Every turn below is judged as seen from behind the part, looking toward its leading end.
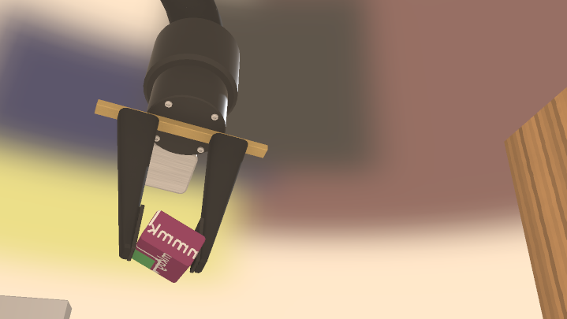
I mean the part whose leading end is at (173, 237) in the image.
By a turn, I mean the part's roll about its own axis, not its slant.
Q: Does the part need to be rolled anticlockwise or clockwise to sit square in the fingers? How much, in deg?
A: 20° clockwise
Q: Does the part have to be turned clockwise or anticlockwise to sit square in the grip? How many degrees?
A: 20° clockwise
